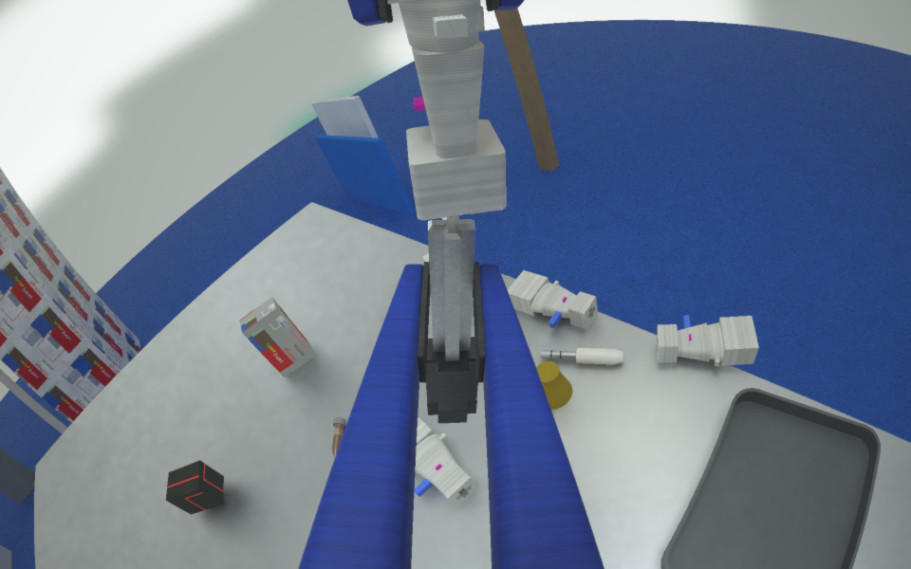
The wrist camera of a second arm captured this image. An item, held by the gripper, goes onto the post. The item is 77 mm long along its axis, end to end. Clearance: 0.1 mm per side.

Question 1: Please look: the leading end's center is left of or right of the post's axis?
Right
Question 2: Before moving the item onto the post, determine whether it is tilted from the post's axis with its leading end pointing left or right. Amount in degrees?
5 degrees right
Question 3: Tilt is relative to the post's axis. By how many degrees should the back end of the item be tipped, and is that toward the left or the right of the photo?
5°, toward the right.
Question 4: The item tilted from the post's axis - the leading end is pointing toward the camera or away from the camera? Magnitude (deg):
1 degree away
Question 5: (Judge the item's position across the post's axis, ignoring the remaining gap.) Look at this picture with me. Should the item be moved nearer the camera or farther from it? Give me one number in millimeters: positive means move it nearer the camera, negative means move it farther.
+1.5 mm
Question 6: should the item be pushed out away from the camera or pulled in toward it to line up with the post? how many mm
pulled in toward the camera, 1.5 mm
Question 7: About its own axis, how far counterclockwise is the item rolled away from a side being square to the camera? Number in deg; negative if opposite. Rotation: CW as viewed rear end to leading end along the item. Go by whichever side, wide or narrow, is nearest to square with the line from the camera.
5
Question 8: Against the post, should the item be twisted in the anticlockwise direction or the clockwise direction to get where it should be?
clockwise
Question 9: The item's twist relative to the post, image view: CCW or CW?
CCW
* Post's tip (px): x=451, y=221
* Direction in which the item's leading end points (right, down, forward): [0.08, 0.73, 0.68]
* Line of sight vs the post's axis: 56 degrees
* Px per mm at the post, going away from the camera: 2.1
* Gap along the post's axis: 0.0081 m
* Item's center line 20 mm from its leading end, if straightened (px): x=457, y=119
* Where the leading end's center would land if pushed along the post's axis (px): x=456, y=218
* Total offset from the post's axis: 0.0021 m
